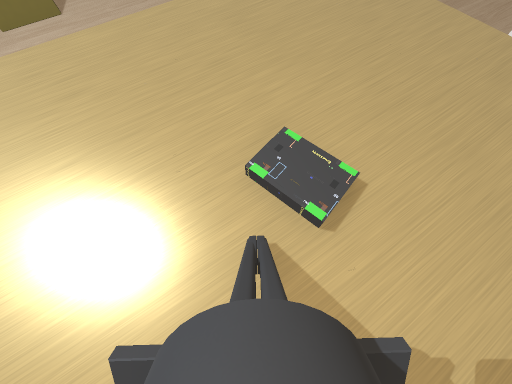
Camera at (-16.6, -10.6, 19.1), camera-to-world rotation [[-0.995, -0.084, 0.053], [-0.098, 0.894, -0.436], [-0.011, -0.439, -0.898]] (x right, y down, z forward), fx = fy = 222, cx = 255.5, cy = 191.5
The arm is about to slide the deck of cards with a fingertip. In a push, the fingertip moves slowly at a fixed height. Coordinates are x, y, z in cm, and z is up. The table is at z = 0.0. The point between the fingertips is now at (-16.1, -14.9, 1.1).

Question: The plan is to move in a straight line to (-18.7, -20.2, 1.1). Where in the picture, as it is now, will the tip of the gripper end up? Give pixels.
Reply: (290, 186)

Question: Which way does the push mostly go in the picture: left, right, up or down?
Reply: up

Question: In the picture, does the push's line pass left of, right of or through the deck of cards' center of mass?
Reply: Through it

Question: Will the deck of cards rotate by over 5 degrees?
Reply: No
